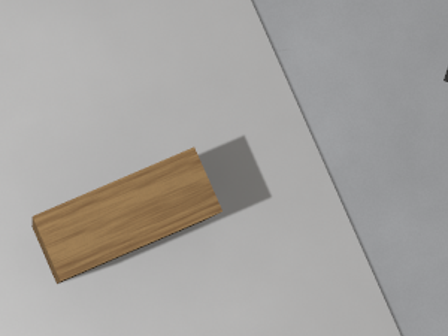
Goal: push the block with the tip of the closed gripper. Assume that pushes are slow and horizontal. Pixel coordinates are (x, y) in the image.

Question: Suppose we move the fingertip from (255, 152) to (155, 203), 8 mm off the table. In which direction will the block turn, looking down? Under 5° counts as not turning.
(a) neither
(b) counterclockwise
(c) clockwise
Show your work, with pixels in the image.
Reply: In the image, it goes mostly left.
The center of mass is at (121, 219).
The push's line passes through the center of mass.
Pushing left, through the center of mass, slides it with almost no turn.
Answer: a
